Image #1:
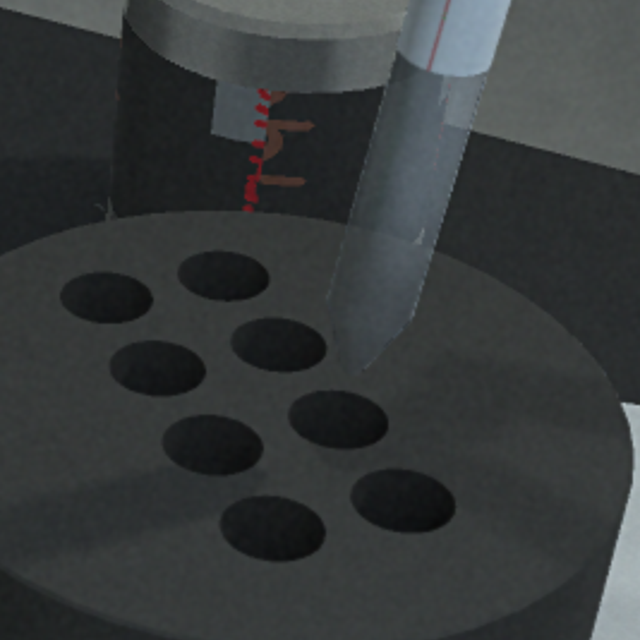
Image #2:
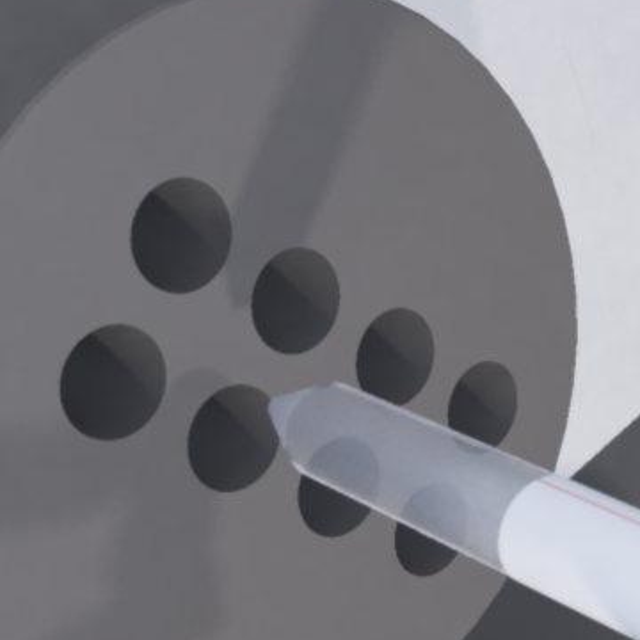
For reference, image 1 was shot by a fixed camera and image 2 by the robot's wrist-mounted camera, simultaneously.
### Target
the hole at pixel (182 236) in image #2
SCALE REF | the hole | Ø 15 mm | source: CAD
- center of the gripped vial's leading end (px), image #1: (351, 369)
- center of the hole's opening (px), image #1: (272, 528)
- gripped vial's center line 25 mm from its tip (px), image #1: (394, 222)
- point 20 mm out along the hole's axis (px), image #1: (289, 415)
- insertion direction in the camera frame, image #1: [0.02, 0.77, 0.64]
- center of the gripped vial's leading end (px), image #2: (278, 407)
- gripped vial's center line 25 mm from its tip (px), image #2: (397, 462)
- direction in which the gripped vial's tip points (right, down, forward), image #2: [-0.74, -0.27, 0.62]
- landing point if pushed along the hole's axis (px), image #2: (200, 383)
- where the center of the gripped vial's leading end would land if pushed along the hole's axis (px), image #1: (336, 458)

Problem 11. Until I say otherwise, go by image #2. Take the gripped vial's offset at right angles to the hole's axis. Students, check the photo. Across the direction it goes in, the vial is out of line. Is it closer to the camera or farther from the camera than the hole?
Farther

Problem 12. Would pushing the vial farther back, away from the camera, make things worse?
Yes

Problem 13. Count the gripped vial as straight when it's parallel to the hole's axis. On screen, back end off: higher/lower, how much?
Lower, 5°

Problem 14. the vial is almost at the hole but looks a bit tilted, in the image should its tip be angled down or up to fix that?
its tip should be angled down.

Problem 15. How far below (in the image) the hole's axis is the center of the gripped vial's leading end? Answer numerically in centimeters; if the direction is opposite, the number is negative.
1.80

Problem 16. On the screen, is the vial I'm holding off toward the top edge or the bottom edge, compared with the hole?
bottom

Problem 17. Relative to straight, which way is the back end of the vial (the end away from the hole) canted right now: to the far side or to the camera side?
Camera side
